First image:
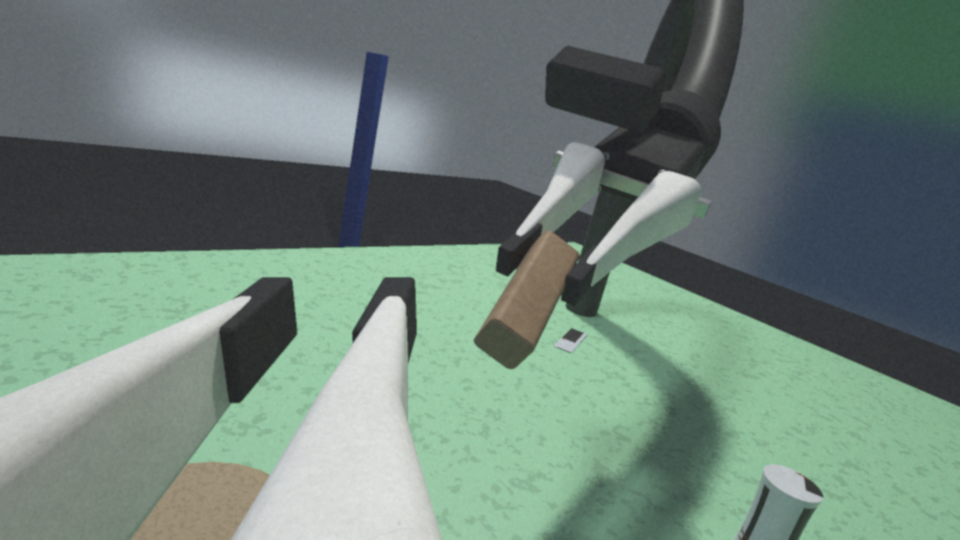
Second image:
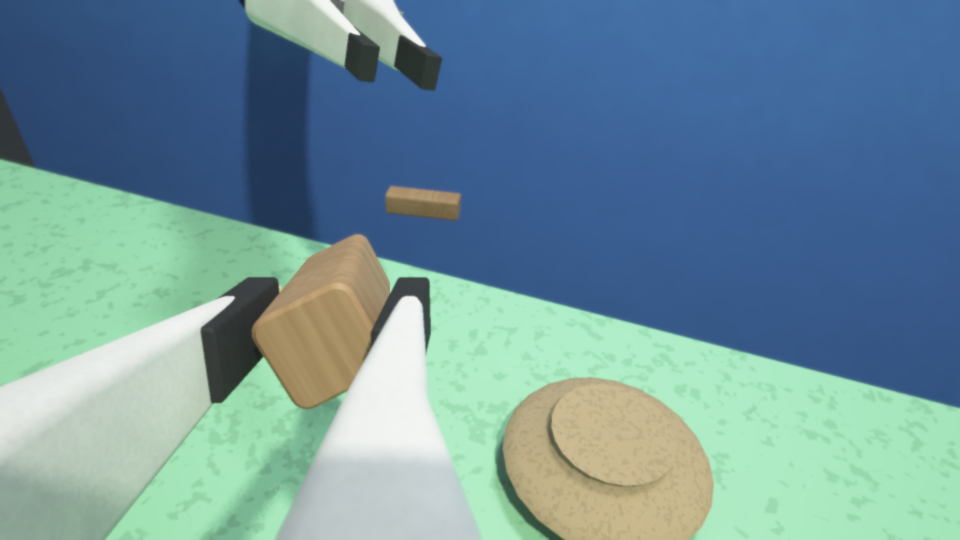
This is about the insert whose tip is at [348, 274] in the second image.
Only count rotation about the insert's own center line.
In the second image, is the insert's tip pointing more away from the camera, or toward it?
away

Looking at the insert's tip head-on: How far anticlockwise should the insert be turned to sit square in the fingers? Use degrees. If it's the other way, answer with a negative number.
+25
